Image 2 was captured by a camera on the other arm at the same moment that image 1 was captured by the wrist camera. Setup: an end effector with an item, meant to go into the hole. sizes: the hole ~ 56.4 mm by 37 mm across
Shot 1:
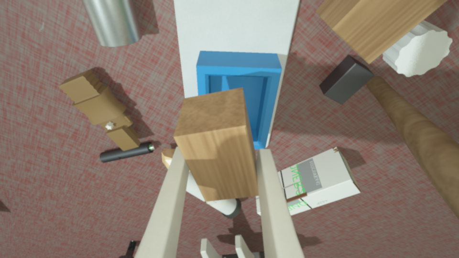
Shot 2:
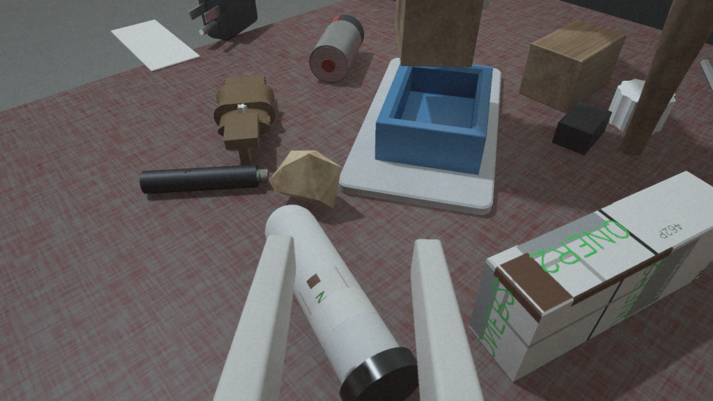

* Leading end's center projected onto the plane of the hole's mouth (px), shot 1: [224, 107]
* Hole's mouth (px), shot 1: [235, 114]
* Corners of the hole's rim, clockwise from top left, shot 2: [412, 63], [479, 70], [471, 126], [393, 116]
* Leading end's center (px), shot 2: [429, 44]
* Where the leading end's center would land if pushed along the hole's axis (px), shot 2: [425, 84]
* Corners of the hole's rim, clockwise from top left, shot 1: [208, 77], [268, 79], [257, 143], [210, 141]
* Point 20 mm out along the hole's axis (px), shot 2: [443, 55]
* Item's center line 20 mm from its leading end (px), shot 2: [434, 2]
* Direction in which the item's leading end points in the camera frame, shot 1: [0.01, -0.65, 0.76]
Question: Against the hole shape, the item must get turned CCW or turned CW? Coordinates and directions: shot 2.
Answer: CW
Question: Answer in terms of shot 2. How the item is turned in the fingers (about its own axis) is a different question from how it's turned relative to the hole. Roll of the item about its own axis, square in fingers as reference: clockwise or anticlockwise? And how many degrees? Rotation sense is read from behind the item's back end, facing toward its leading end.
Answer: Anticlockwise, 14°
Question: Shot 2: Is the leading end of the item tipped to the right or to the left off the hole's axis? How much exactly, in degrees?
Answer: Left, 1°
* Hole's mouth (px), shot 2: [439, 91]
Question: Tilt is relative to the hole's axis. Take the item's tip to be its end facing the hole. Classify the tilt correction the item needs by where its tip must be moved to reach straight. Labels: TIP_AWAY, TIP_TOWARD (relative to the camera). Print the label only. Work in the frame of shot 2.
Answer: TIP_AWAY
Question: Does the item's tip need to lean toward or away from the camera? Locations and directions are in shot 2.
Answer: It needs to lean away from the camera.
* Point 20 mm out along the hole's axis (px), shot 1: [235, 133]
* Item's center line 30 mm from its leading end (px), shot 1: [222, 166]
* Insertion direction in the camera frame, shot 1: [0.03, -0.67, 0.74]
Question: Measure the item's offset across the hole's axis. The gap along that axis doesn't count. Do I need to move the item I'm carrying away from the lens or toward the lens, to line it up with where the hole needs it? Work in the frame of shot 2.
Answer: I need to move it toward the lens.
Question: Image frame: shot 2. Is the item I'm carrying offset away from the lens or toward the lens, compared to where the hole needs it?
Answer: It's offset away from the lens.
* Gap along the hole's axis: 22.0 mm
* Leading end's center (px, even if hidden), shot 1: [223, 128]
